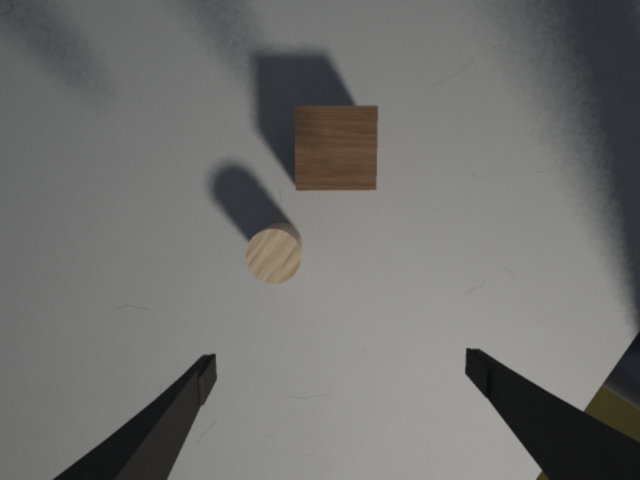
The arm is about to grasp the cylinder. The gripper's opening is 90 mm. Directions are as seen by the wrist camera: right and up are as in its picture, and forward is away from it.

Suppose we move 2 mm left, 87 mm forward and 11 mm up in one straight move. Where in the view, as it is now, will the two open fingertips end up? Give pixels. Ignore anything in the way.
(254, 297) and (403, 294)

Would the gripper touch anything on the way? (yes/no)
no

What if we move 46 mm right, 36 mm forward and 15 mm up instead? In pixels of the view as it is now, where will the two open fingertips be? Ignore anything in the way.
(338, 305) and (532, 301)

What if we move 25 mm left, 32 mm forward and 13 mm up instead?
(180, 312) and (380, 308)

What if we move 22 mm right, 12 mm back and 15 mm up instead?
(274, 334) and (547, 328)

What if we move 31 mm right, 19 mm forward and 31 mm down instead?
(305, 426) and (521, 420)
